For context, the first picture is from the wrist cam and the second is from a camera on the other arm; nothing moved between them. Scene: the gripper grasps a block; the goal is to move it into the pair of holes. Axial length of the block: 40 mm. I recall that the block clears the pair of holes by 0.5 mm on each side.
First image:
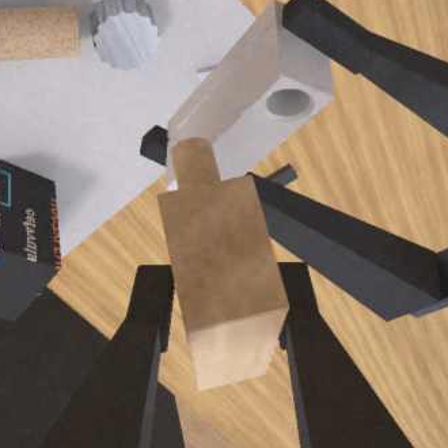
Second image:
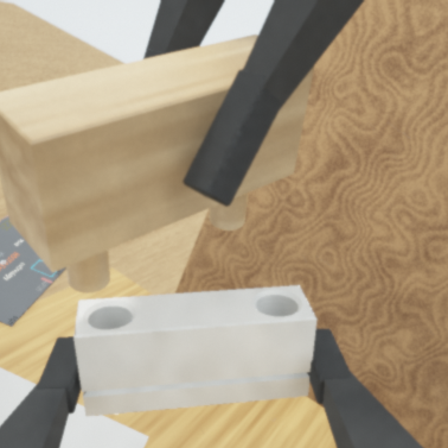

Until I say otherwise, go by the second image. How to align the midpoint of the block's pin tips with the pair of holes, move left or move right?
Right
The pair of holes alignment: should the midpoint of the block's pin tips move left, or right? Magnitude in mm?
Right, 6.7 mm
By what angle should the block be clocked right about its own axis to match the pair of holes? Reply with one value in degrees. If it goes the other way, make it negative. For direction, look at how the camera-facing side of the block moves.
-31.3
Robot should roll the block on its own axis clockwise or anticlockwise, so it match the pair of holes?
clockwise
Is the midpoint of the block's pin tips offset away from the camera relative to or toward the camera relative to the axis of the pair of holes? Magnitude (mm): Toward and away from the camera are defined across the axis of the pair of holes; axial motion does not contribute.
Away, 9.1 mm
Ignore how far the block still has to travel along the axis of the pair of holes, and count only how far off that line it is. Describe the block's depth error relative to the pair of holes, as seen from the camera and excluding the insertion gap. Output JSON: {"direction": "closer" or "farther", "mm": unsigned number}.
{"direction": "farther", "mm": 9.1}
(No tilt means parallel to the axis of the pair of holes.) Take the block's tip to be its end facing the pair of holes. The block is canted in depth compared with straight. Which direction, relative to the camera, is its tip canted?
Away from the camera
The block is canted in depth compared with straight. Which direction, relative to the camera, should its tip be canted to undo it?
Toward the camera
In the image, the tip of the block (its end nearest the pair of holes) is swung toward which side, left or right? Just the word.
left
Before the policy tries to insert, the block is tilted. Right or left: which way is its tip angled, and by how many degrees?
Left, 2.9 degrees
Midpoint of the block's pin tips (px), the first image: (194, 187)
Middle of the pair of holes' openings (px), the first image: (241, 148)
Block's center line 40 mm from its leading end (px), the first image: (234, 358)
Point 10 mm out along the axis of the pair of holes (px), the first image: (243, 184)
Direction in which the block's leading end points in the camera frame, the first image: [-0.24, -0.88, 0.42]
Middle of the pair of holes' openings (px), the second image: (195, 308)
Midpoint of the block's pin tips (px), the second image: (163, 248)
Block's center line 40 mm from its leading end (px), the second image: (165, 77)
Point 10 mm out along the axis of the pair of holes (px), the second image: (194, 269)
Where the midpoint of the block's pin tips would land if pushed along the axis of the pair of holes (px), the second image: (165, 288)
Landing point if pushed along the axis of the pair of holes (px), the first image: (194, 149)
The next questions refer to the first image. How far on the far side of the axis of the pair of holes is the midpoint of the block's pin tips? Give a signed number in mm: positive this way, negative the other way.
+0.4
